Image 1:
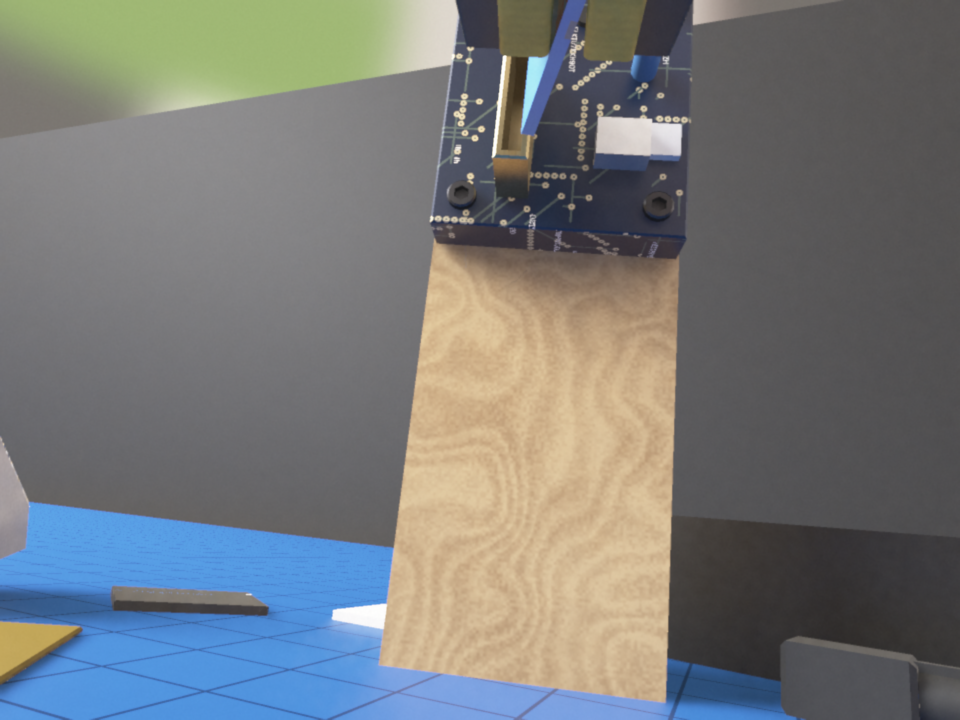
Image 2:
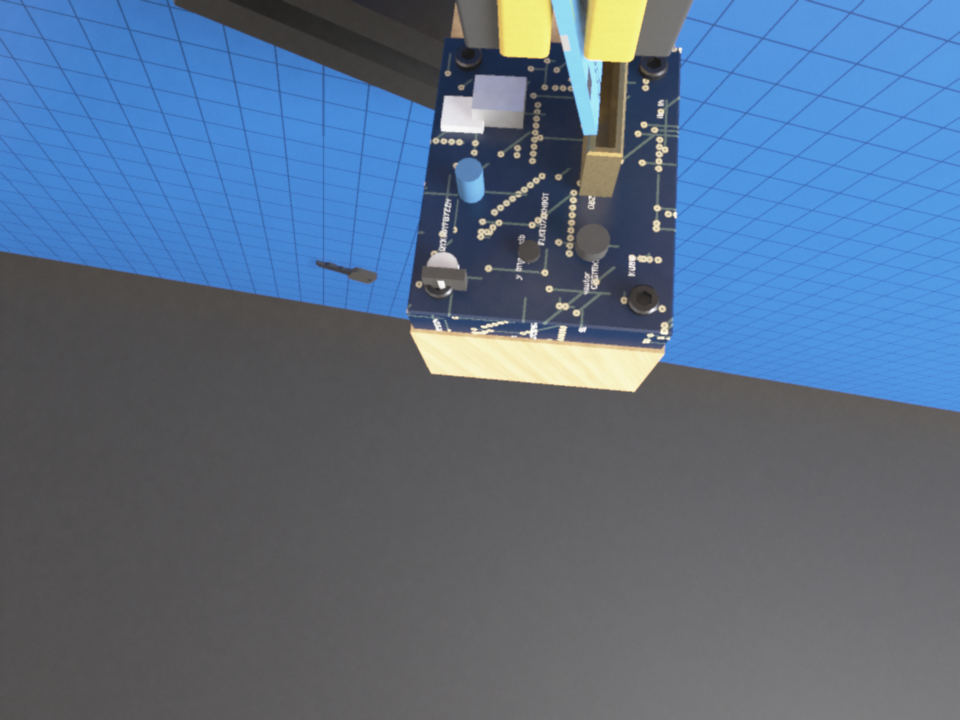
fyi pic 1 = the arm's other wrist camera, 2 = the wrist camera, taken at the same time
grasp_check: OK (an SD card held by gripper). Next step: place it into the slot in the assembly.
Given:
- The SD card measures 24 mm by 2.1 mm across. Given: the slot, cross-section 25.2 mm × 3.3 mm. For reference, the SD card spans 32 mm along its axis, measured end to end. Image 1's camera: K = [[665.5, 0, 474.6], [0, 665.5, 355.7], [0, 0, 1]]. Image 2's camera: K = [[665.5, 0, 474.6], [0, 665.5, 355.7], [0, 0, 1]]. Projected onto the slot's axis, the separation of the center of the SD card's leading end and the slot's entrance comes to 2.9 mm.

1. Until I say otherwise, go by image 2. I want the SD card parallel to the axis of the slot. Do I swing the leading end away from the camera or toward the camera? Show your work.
Leading end at [595, 69]
10 mm back along its center line: [588, 28]
If it were straight, that would be at [603, 25]
The difference has a component of 4.4 px toward the camera
At about 5.52 px/mm, that's 4.4 / 5.52 = 0.8 mm
Its back end leans asin(0.8 / 10) = 5° that way, so its leading end points away from the camera
=> toward

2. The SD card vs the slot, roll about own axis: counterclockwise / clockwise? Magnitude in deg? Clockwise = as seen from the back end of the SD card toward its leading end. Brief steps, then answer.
Across its leading end, its midline runs from [589, 70] to [601, 69]
Matched to the slot, that would run from [589, 70] to [601, 69]
So it's rolled about 0°
=> 0 deg
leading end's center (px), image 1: [533, 74]
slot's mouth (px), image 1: [517, 85]
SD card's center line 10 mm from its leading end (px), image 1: [548, 29]
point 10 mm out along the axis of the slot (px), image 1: [516, 44]
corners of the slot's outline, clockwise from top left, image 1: [514, 23], [533, 24], [520, 150], [501, 149]
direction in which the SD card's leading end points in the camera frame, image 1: [-0.15, 0.29, 0.95]
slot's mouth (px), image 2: [609, 82]
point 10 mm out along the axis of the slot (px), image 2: [618, 40]
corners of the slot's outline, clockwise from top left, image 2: [603, 20], [622, 21], [615, 148], [595, 147]
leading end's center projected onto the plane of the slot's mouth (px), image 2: [593, 81]
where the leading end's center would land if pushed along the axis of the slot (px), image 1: [533, 86]
